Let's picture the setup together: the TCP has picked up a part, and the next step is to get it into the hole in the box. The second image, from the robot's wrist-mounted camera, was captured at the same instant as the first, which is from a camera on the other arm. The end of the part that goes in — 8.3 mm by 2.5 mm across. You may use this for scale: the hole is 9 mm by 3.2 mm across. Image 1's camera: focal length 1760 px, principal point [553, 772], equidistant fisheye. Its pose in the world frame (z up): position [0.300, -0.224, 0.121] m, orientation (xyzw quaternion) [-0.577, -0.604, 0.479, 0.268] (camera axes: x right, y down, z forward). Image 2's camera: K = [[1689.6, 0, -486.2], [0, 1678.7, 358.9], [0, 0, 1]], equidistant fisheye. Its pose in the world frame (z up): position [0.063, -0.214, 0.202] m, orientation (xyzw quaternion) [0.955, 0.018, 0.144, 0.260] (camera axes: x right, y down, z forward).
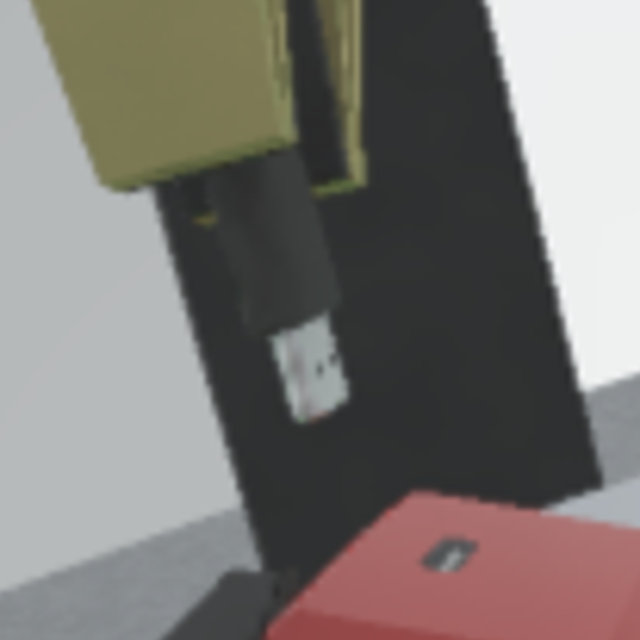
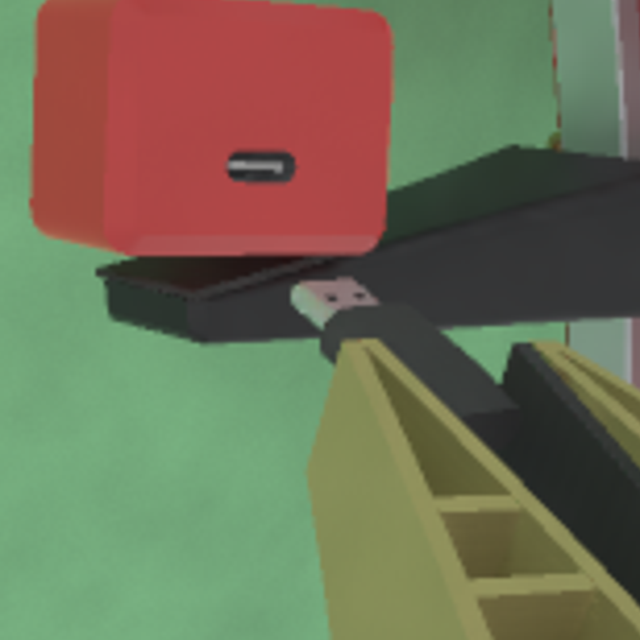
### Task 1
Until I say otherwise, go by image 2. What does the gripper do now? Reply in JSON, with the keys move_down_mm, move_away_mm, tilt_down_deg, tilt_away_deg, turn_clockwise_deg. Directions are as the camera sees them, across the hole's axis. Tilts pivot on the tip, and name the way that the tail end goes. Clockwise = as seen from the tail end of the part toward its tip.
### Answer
{"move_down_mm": -10.7, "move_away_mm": -1.9, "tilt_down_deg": -21, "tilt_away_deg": -4, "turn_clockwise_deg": 2}
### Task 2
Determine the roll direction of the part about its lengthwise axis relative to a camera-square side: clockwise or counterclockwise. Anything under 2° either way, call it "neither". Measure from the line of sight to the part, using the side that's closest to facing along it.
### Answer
Counterclockwise
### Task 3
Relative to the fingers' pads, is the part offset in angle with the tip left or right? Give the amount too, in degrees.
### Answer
13° left
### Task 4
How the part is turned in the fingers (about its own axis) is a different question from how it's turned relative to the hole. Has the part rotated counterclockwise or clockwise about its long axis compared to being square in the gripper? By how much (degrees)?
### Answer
3° clockwise
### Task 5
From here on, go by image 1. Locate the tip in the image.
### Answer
[322, 409]
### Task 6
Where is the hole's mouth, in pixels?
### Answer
[450, 553]
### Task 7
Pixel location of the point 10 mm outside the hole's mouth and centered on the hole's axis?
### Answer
[463, 427]
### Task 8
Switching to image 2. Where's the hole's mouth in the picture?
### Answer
[262, 166]
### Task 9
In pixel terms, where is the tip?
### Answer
[321, 290]
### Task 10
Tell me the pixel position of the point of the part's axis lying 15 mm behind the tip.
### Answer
[417, 374]
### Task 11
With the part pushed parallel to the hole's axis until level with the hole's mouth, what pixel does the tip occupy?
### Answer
[258, 275]
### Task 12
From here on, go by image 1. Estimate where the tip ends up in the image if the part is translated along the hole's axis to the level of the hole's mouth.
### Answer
[312, 533]
